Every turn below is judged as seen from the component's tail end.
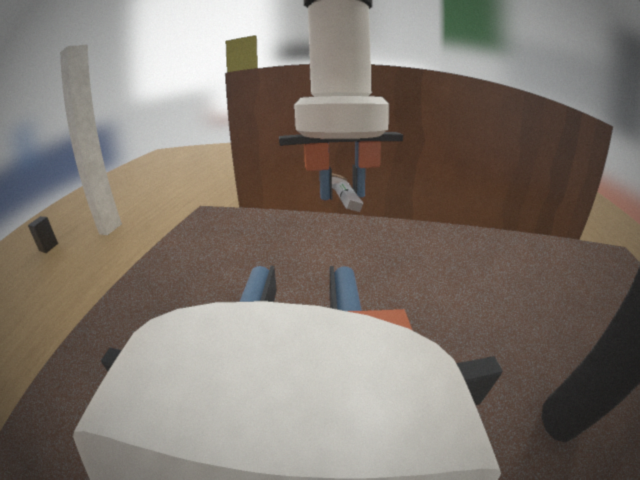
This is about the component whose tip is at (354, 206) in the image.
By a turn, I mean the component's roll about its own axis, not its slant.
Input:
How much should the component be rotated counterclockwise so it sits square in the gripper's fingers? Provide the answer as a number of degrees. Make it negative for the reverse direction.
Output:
-20
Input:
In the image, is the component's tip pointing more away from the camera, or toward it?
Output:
Toward
